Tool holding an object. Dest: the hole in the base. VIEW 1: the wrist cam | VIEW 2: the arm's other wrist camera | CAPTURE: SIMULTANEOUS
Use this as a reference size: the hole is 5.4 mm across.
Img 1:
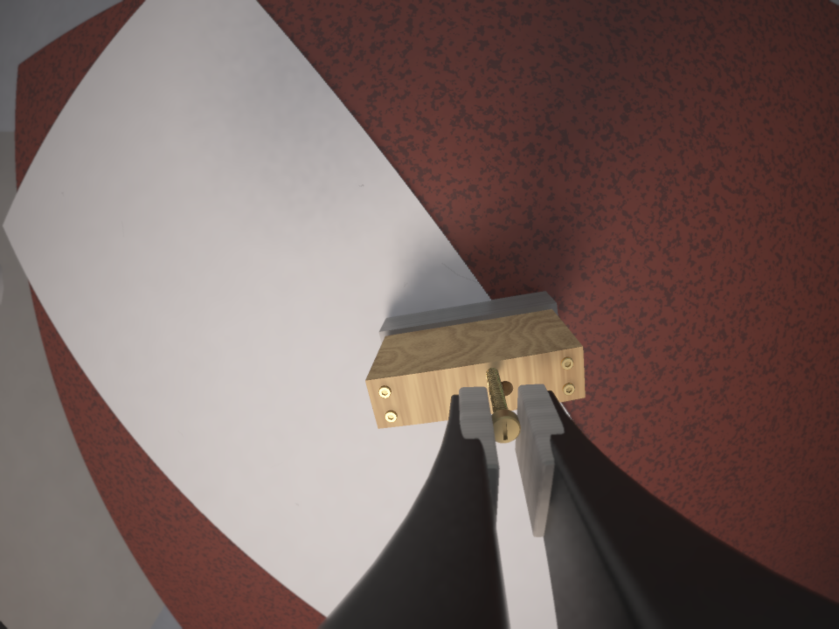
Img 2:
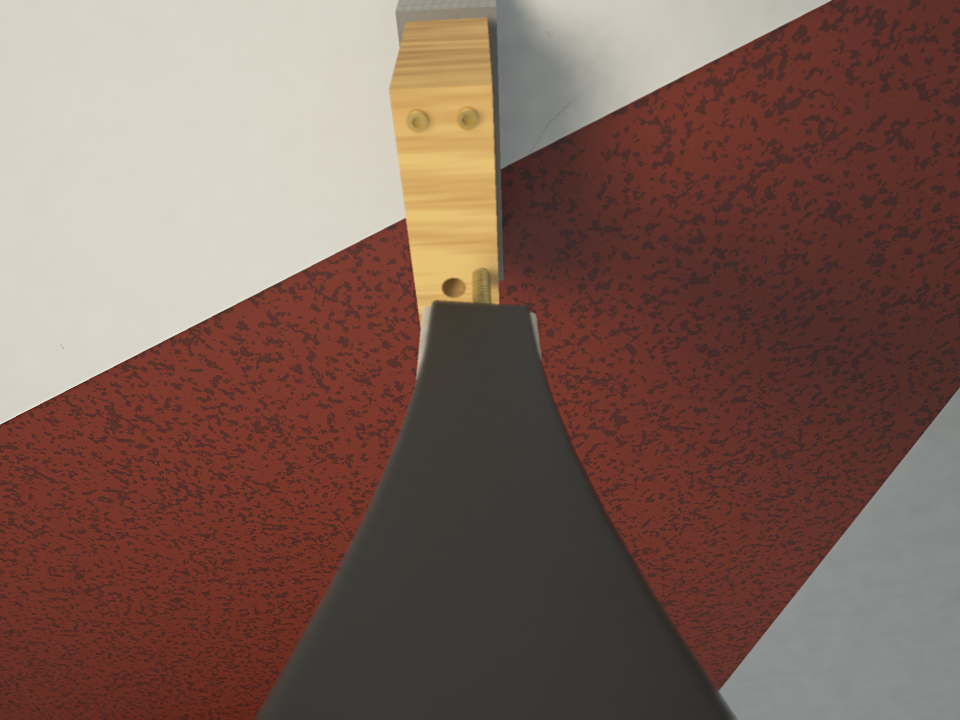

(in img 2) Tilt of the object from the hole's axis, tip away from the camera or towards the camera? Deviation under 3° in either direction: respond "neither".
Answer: neither
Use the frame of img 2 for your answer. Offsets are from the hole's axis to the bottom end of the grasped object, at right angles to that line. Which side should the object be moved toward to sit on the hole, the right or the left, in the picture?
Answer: left
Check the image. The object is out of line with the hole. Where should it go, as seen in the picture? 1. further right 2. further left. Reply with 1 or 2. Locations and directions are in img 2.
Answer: 2
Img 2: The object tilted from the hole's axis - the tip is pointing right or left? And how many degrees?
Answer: 0°
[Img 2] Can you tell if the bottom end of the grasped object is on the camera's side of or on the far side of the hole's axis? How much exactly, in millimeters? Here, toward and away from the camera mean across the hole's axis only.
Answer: camera's side, 4 mm
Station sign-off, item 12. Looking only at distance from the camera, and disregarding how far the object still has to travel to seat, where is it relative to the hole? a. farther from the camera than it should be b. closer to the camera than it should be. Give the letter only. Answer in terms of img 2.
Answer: b
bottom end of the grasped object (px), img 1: (492, 373)
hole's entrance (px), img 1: (504, 388)
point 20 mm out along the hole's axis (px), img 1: (513, 421)
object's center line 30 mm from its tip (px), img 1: (503, 424)
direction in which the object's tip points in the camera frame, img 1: [0.07, -0.28, 0.96]
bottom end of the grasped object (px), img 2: (481, 274)
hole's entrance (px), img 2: (453, 287)
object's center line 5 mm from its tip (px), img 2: (481, 288)
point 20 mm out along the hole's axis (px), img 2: (452, 348)
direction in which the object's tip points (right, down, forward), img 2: [-0.01, -0.67, 0.74]
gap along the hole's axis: 0 mm
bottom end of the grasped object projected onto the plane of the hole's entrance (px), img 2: (481, 274)
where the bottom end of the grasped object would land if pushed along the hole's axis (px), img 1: (492, 373)
